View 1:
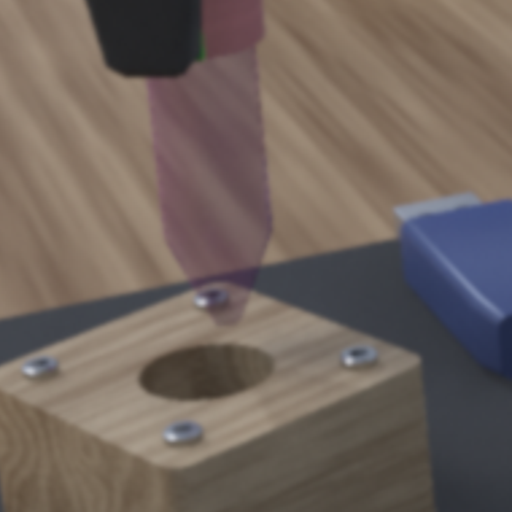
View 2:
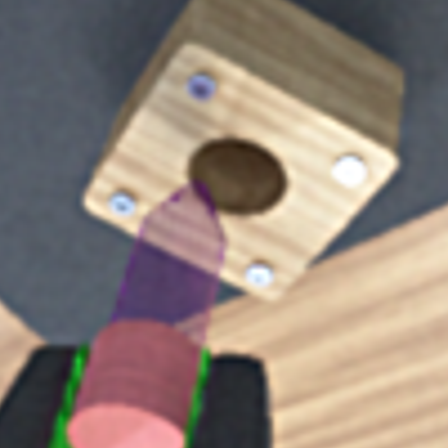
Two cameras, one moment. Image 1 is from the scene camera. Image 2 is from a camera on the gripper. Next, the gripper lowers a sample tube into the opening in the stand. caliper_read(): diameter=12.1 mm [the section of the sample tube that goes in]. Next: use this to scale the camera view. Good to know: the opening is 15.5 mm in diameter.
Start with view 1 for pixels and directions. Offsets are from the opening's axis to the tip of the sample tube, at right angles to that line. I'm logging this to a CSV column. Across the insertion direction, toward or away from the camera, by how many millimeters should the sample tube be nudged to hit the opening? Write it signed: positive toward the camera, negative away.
4.4
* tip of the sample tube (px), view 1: (227, 320)
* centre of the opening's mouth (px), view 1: (206, 371)
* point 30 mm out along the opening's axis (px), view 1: (174, 118)
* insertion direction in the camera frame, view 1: [0.11, 0.92, 0.37]
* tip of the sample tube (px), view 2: (196, 187)
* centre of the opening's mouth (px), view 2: (237, 178)
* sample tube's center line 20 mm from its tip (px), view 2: (170, 283)
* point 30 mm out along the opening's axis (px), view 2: (199, 329)
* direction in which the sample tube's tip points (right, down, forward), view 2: [0.00, -0.56, 0.83]
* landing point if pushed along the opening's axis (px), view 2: (202, 170)
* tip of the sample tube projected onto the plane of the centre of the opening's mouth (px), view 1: (231, 352)
